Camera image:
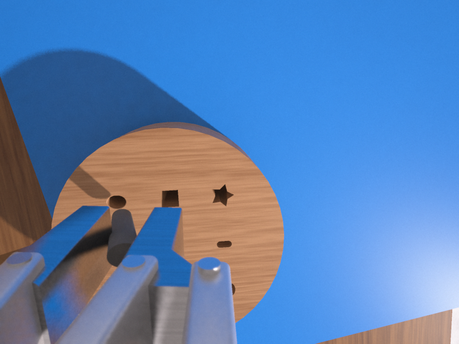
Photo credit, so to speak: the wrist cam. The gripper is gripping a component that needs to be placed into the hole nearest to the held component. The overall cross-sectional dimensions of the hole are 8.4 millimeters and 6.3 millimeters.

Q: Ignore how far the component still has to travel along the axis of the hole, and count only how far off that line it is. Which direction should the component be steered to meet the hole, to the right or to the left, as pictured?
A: It should be steered to the left.
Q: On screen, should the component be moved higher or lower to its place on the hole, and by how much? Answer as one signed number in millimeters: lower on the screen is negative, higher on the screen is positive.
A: +3.7 mm
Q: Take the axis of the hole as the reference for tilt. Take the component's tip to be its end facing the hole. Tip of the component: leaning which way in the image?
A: Left
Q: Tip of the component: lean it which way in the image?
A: Right
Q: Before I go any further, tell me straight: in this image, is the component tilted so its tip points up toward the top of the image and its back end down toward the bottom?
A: No
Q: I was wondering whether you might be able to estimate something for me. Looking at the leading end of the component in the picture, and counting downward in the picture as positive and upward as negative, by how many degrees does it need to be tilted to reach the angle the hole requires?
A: -10.5°
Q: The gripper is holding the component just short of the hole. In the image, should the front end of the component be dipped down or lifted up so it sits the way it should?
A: up
